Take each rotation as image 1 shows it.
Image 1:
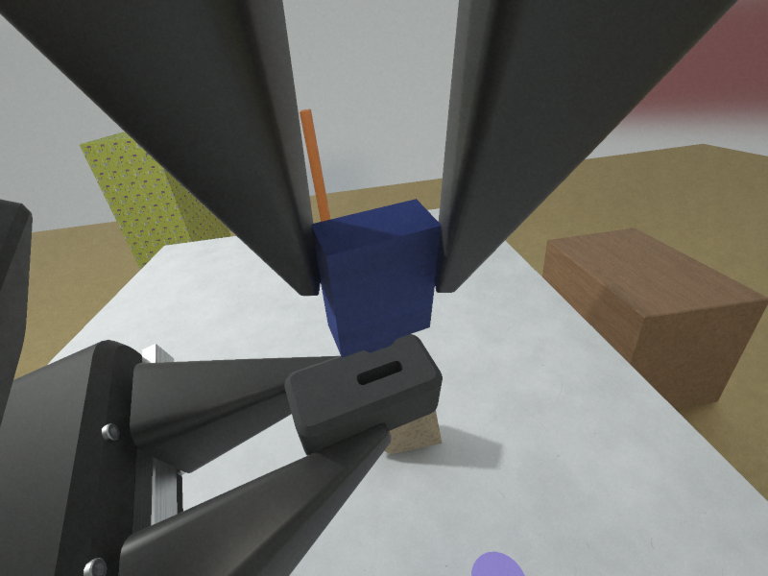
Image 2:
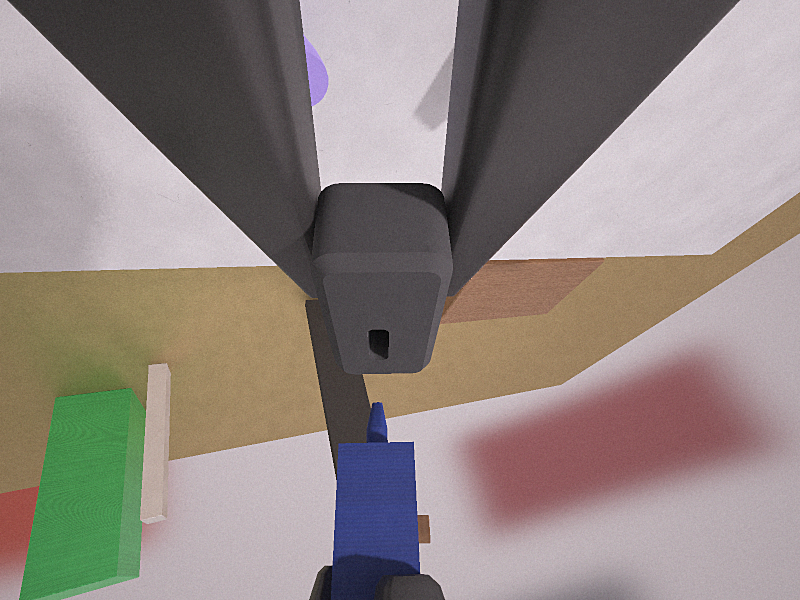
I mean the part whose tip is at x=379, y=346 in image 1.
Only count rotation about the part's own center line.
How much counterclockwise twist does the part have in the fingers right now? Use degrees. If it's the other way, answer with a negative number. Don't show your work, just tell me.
21
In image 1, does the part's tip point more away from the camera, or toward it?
Away
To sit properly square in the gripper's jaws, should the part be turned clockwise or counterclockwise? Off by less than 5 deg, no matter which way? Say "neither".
Clockwise
